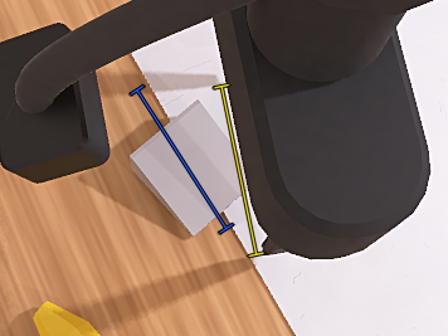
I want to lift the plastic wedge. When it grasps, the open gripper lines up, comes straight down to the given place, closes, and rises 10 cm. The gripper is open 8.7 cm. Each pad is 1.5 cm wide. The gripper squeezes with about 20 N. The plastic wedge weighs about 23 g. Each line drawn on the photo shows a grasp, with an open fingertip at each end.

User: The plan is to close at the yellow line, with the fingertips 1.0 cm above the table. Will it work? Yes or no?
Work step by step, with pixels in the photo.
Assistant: Open fingertips: (221, 86) and (256, 254)
Way in: clear.
The fingers overlap it by 0.6 cm from their tips.
They meet a corner or a slope.
That's too steep for friction to hold.
Answer: No
